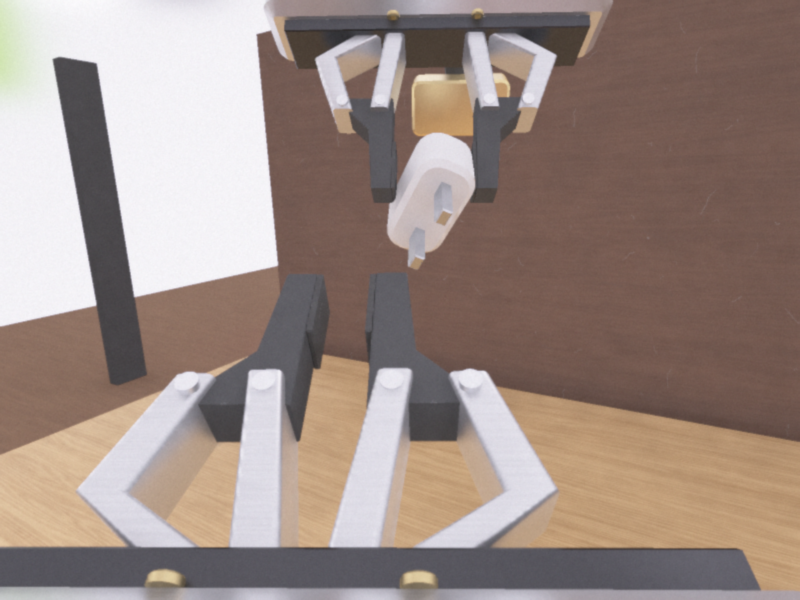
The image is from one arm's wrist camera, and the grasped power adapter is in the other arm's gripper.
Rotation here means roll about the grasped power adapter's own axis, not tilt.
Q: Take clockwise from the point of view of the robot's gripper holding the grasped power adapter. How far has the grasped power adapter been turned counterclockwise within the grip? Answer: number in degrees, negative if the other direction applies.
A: 25

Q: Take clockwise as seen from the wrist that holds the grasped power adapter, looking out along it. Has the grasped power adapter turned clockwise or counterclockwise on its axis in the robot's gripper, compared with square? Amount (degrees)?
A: 25° counterclockwise
